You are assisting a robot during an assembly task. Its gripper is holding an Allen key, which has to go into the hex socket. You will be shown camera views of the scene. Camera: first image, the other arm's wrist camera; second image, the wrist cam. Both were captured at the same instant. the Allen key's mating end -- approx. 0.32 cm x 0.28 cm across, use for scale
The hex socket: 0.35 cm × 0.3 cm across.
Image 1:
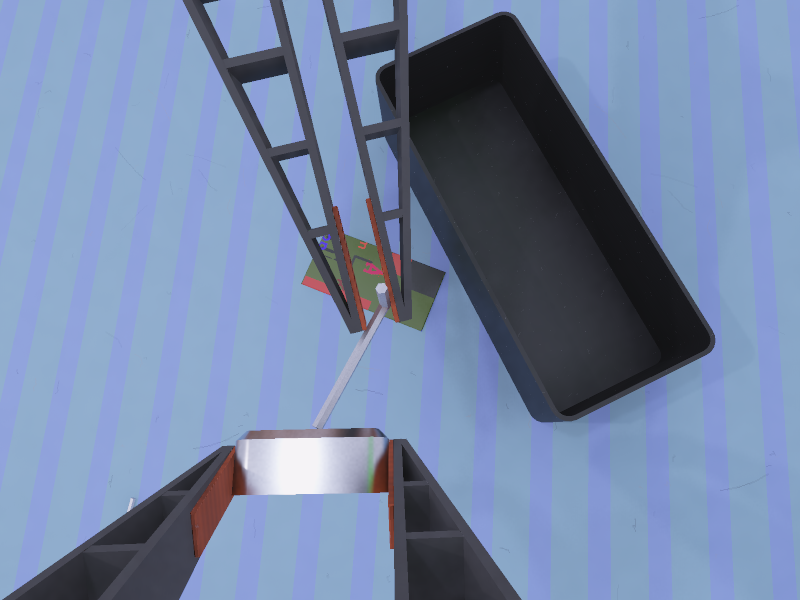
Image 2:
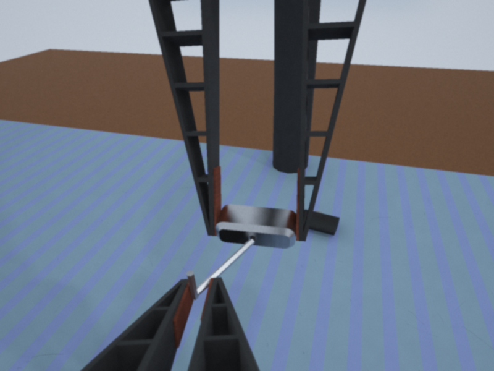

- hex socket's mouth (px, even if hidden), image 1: (315, 430)
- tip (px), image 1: (316, 428)
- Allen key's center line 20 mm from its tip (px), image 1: (352, 363)
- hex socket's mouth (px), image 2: (252, 238)
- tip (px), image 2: (252, 241)
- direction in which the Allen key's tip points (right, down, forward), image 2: [0.63, -0.48, 0.60]
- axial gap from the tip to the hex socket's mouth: 0.7 mm
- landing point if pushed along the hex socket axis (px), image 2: (252, 239)
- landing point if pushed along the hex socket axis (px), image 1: (316, 431)
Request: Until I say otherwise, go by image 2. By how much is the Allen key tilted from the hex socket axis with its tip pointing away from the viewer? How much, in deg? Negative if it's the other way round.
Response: -5
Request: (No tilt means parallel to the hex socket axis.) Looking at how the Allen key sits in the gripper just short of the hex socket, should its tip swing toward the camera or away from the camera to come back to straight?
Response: Its tip should swing 5° away from the camera.
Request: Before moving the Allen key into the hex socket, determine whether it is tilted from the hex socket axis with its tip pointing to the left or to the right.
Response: right
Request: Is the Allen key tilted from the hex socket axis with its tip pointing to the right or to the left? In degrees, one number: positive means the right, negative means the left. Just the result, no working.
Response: 28
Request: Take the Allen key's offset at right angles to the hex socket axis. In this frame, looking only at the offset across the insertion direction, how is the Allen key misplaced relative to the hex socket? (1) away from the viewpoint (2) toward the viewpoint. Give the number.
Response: 1
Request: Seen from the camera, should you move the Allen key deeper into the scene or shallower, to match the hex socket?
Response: Shallower
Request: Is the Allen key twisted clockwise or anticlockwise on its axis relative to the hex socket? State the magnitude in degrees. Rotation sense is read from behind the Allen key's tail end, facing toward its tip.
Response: Unclear from this view: probably between 39° clockwise and 10° anticlockwise. A closer look or another angle would help.
